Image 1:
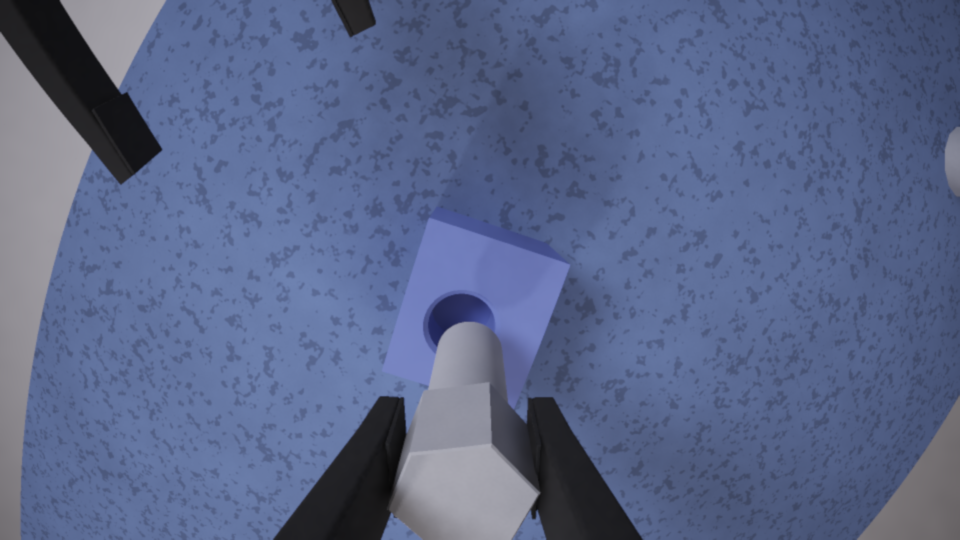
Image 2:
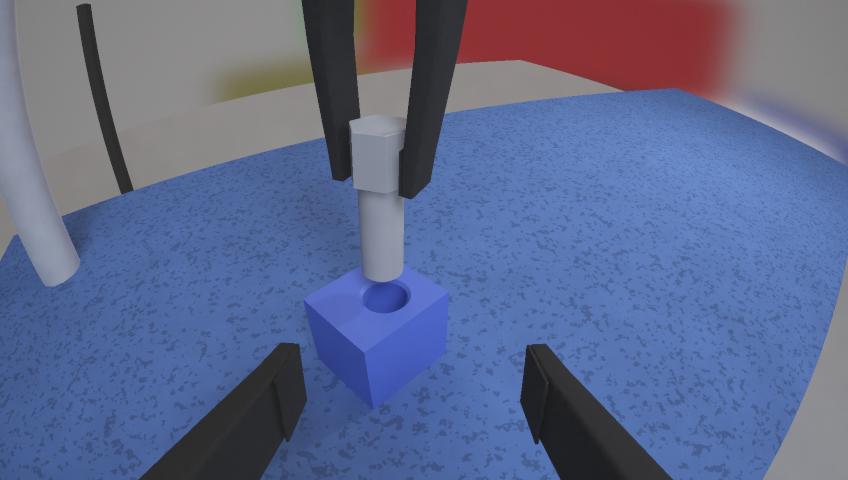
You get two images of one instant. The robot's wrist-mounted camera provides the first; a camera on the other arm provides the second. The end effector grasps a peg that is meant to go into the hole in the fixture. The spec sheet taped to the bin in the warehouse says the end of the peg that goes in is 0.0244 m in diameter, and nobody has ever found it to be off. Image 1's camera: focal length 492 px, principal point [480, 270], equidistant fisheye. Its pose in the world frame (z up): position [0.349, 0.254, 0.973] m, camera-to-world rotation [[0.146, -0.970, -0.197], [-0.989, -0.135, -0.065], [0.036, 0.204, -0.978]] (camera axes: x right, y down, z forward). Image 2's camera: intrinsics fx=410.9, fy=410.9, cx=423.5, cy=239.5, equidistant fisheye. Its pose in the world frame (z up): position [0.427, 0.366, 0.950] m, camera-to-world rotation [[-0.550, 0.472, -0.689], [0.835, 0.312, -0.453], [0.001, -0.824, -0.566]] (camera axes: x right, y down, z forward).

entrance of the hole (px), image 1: [461, 327]
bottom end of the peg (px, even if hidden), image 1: [469, 350]
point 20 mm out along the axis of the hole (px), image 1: [461, 345]
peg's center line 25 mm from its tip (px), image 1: [468, 378]
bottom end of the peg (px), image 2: [382, 271]
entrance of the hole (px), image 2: [384, 294]
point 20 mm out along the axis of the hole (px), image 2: [382, 269]
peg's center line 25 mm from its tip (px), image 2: [381, 236]
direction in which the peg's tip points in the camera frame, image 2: [-0.04, 0.82, 0.57]
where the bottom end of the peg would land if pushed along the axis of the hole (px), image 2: [384, 289]
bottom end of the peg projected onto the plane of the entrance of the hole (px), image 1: [469, 337]

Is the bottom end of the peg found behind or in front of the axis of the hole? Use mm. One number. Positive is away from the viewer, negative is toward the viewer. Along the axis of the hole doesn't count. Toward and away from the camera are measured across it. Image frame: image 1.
4.4

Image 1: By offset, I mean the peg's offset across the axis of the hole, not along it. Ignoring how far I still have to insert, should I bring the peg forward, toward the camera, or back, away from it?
I should bring it forward.

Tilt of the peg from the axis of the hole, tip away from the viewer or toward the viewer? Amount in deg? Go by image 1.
0.9 degrees toward

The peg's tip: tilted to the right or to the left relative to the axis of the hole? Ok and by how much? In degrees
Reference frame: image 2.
2.2 degrees left

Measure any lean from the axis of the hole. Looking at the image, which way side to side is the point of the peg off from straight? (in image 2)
Left
